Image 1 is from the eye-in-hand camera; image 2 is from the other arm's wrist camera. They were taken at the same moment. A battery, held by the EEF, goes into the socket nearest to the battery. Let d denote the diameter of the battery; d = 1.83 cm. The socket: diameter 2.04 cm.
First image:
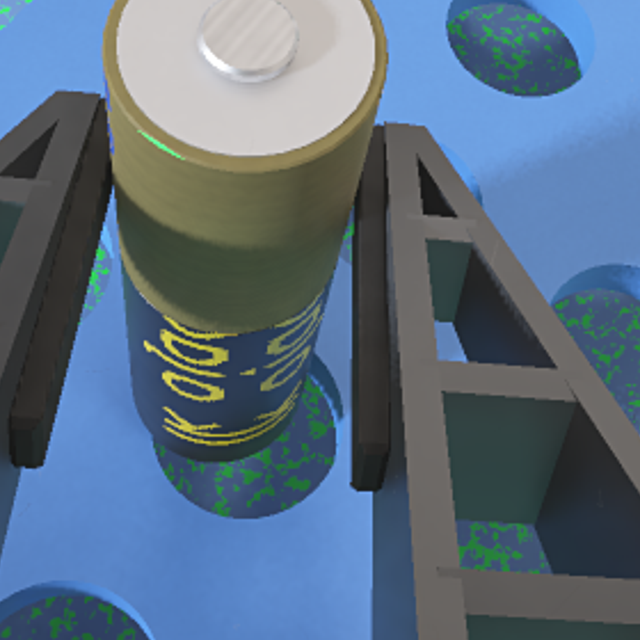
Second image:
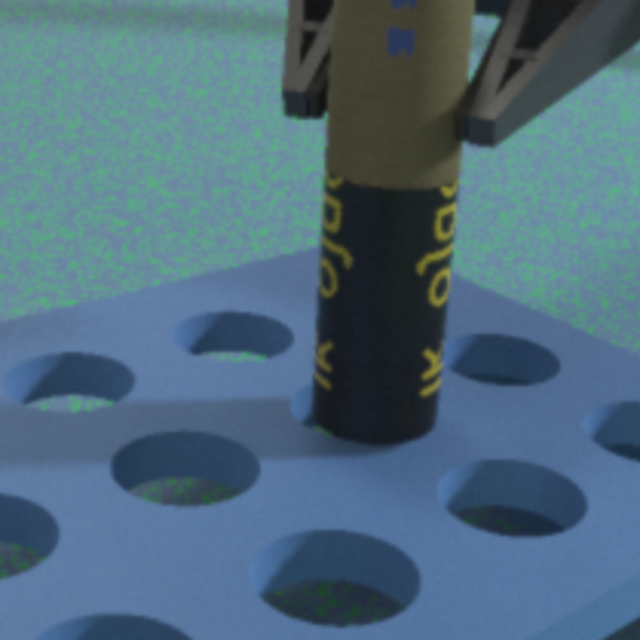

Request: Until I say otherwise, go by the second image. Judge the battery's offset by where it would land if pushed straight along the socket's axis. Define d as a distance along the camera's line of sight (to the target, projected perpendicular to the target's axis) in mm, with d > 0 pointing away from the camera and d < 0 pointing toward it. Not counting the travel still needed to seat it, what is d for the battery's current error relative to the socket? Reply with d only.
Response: -4.7

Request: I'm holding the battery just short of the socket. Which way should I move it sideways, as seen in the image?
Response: Left.
